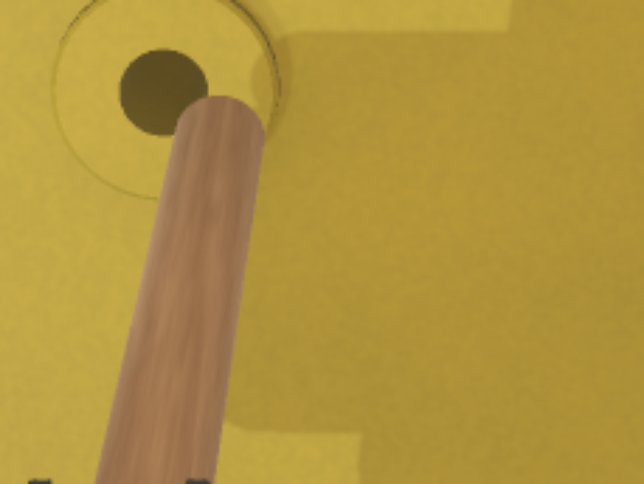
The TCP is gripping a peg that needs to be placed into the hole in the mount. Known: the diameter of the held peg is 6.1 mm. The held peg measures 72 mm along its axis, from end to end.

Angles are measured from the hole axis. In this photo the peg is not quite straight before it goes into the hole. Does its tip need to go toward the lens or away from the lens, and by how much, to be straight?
Away from the lens, 6°

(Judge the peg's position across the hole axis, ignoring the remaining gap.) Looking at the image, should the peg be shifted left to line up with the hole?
Yes

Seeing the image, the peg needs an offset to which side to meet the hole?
The left

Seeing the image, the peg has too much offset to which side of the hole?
The right
